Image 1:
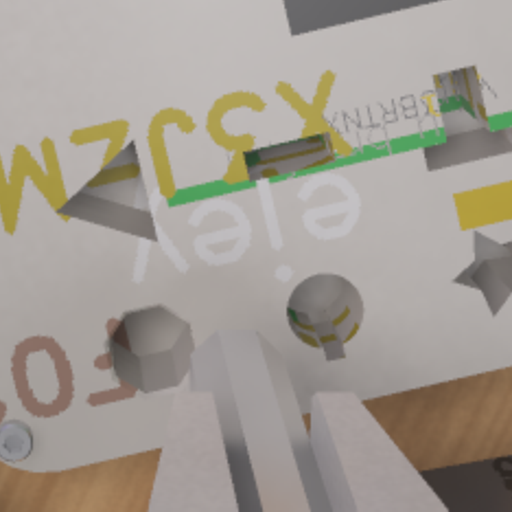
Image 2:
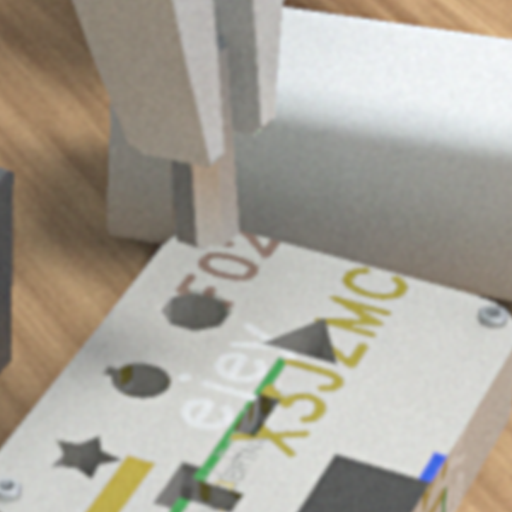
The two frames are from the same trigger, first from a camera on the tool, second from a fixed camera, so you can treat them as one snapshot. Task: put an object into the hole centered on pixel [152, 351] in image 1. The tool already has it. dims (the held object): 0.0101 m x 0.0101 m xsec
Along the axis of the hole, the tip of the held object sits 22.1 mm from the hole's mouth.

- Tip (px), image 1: [235, 371]
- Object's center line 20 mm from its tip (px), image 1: [263, 478]
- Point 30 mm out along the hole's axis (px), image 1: [174, 465]
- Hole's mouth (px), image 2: [195, 309]
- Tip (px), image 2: [206, 231]
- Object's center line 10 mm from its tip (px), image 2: [202, 176]
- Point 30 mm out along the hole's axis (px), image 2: [200, 156]
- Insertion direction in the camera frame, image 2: [0.00, 0.91, 0.42]
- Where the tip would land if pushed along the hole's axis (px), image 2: [201, 345]
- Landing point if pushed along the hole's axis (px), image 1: [212, 298]

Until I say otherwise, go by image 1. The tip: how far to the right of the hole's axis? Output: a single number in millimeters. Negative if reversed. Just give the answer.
8.9

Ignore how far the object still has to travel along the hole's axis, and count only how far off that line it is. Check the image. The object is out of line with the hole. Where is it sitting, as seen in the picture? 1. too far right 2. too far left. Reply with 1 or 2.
1

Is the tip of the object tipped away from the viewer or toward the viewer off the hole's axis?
Toward

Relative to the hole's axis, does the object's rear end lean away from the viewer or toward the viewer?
Away

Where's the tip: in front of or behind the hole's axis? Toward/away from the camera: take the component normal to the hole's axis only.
In front

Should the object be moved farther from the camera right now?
Yes
